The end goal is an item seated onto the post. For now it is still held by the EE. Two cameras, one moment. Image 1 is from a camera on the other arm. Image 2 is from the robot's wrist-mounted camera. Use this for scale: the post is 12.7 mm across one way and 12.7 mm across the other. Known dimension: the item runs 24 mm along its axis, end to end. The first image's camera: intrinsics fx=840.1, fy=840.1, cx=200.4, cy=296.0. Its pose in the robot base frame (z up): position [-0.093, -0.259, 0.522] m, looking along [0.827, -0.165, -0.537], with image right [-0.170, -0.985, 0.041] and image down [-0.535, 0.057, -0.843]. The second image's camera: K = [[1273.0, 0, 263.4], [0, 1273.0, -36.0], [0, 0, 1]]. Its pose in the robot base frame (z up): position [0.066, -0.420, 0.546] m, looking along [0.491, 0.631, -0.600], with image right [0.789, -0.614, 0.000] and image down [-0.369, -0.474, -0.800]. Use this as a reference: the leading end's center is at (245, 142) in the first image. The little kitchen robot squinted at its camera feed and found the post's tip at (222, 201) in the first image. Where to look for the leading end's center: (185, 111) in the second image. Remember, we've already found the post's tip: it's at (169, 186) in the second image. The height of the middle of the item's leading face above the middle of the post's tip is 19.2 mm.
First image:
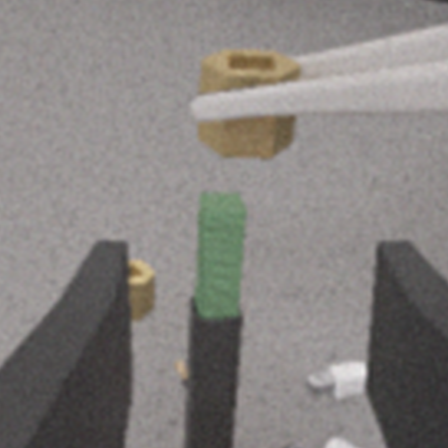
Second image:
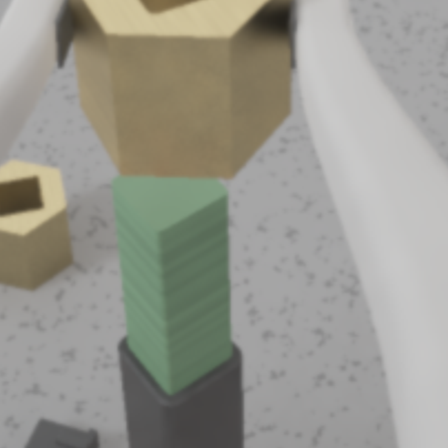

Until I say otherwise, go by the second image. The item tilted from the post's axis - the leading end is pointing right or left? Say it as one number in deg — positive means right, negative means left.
0
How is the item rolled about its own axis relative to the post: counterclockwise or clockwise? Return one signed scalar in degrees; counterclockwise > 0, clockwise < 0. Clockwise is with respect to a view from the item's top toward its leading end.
-10
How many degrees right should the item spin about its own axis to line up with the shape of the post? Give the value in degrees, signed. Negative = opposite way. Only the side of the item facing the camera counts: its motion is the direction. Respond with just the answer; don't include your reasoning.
10
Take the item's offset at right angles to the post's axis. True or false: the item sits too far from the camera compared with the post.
False
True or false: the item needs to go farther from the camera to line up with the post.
True
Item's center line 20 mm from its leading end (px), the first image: (250, 75)
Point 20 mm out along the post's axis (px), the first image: (226, 139)
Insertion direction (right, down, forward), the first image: [-0.04, 0.84, 0.54]
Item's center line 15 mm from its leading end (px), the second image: (181, 25)
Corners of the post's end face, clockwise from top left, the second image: (108, 180), (180, 142), (230, 191), (157, 233)
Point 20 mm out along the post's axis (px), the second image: (162, 83)
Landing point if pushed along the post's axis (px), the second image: (190, 210)
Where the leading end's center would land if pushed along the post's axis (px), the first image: (241, 201)
